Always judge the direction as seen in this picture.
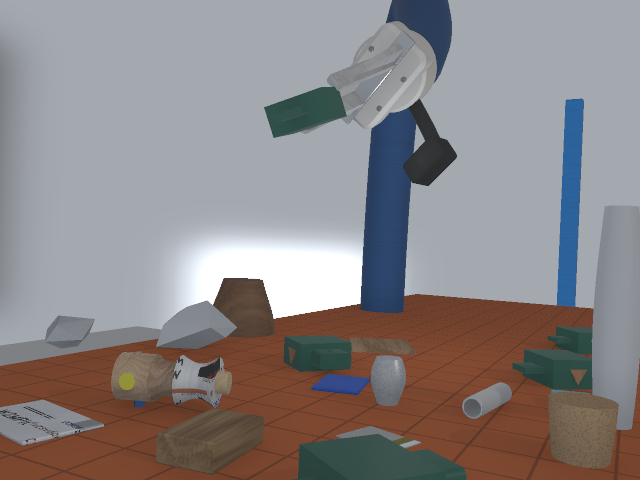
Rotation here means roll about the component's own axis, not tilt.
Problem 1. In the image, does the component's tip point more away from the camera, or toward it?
toward
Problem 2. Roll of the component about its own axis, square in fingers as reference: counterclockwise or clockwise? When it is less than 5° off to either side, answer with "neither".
clockwise
